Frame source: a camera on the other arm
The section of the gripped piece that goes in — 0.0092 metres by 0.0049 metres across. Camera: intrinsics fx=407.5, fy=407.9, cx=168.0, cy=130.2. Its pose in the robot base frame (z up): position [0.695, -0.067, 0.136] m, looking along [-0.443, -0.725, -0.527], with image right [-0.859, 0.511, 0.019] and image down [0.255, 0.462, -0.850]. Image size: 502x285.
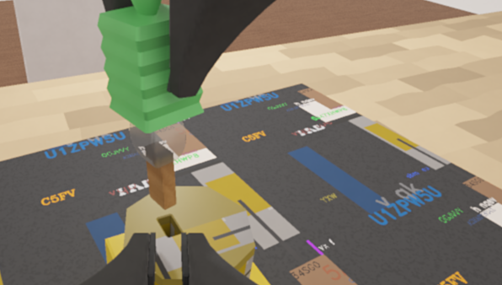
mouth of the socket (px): (169, 225)
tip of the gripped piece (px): (163, 200)
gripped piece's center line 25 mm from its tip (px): (157, 135)
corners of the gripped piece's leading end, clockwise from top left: (150, 197), (161, 191), (176, 204), (164, 210)
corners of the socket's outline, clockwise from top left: (156, 218), (170, 214), (182, 232), (167, 237)
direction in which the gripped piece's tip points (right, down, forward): [0.06, 0.87, 0.49]
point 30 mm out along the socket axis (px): (171, 155)
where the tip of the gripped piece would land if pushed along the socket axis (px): (162, 227)

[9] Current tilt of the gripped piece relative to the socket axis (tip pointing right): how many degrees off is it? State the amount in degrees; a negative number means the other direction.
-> 5

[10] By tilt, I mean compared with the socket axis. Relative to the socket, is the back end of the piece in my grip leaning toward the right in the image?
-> No

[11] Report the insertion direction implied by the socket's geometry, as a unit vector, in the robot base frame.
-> [0.00, 0.00, -1.00]

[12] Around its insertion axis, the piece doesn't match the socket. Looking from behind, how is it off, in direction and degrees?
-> Counter-clockwise by 11°

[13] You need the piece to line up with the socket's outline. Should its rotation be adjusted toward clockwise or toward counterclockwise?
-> It should be adjusted toward clockwise.

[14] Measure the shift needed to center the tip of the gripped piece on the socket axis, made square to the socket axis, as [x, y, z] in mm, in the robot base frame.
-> [-2.6, 0.3, 0.0]

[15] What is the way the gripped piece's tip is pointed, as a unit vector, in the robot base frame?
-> [-0.04, 0.08, -1.00]

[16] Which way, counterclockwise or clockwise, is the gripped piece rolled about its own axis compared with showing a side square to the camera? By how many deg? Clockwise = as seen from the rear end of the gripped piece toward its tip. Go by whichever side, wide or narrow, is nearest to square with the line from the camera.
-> counterclockwise, 31°

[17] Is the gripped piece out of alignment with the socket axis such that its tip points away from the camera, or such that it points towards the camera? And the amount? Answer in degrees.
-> towards, 3°

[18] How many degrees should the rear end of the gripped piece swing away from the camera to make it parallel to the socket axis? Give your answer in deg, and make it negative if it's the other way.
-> -3
